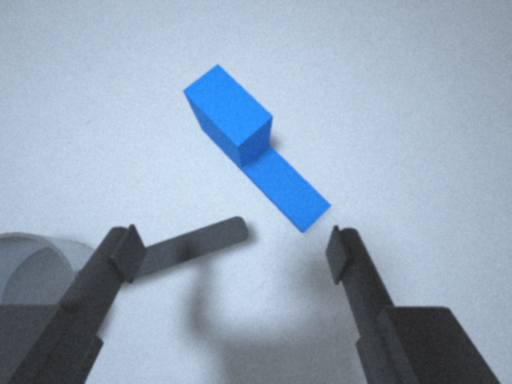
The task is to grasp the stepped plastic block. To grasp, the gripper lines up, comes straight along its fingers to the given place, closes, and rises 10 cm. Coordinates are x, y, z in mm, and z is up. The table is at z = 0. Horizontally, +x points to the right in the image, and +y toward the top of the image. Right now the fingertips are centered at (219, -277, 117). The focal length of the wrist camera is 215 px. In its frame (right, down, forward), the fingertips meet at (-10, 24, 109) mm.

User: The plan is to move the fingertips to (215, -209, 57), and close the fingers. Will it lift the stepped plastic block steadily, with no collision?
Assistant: No

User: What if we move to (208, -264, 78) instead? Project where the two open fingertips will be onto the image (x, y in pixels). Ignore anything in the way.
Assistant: (157, 219) and (293, 220)
